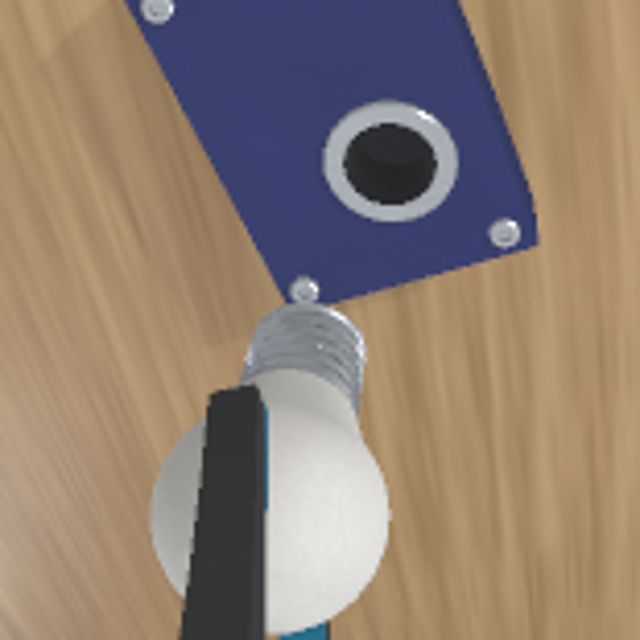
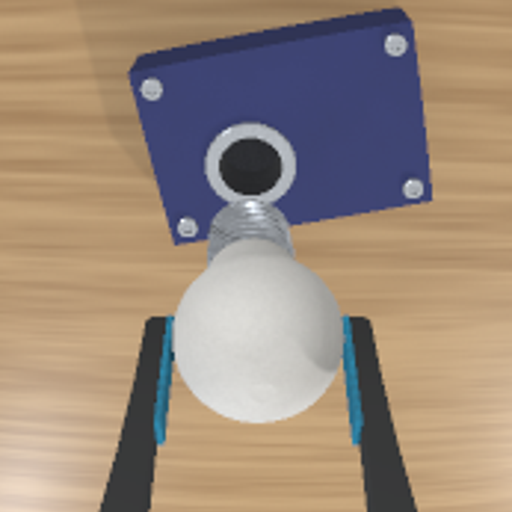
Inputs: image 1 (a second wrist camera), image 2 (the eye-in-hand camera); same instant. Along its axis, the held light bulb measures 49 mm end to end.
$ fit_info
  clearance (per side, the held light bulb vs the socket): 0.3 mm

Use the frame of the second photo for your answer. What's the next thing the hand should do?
Tilt the held light bulb's rear end 3 degrees left, pivoting on its leading end. Move the held light bulb 8.7 mm farther from the camera. Then push it straight in.
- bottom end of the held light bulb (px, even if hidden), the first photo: [309, 347]
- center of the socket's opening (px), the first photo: [390, 165]
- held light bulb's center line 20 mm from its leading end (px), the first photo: [289, 435]
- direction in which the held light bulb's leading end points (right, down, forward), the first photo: [0.16, -0.53, 0.83]
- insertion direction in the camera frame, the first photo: [0.15, -0.58, 0.80]
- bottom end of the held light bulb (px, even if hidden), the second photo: [248, 234]
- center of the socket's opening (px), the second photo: [250, 167]
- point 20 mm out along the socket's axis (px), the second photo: [249, 199]
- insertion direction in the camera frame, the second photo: [0.00, -0.42, 0.91]
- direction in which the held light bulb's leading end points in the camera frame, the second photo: [-0.06, -0.42, 0.90]
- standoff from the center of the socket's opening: 54.1 mm
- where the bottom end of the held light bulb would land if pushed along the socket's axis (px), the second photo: [251, 138]
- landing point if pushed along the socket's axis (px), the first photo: [344, 170]
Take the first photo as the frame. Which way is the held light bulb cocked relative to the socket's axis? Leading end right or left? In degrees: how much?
1 degree right
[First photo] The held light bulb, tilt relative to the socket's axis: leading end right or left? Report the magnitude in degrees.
1 degree right
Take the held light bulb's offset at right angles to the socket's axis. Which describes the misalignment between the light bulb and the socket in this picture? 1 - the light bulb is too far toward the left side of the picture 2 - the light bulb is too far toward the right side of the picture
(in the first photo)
1
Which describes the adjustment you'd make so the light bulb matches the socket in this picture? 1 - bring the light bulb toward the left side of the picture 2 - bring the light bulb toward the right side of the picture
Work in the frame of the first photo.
2
